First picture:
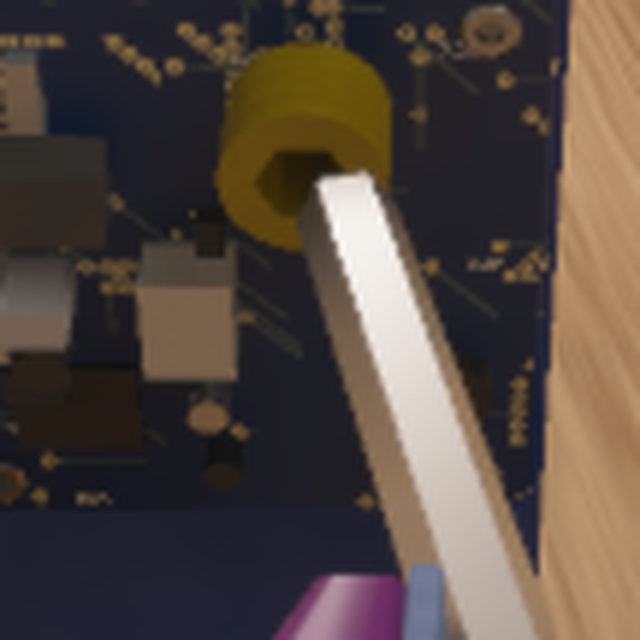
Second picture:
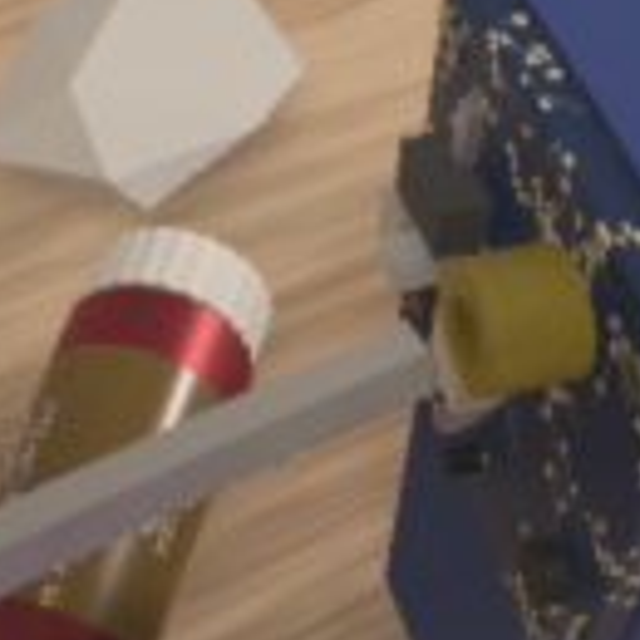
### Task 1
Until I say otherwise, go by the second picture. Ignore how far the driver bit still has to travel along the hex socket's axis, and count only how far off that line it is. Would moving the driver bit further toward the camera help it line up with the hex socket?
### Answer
No
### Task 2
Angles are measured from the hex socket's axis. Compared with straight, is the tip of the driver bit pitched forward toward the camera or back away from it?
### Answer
The tip is pitched back away from the camera.
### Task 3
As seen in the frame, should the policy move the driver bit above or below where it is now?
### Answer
Above
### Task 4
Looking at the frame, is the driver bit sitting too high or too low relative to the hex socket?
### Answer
Too low
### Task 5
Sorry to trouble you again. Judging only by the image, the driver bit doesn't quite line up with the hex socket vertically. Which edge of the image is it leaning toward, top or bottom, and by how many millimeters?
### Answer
Bottom, 1.4 mm
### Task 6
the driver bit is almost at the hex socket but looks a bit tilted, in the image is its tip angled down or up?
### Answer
its tip is angled up.
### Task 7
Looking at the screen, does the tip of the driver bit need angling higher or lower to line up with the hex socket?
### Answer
Lower
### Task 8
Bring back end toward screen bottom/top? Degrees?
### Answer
Toward screen top, 10°
